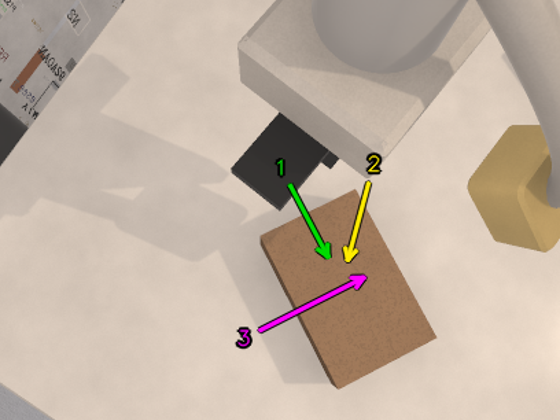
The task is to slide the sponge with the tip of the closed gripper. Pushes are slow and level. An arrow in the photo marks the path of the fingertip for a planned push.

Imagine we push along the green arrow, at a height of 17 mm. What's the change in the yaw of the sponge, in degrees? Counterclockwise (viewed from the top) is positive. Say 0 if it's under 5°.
0
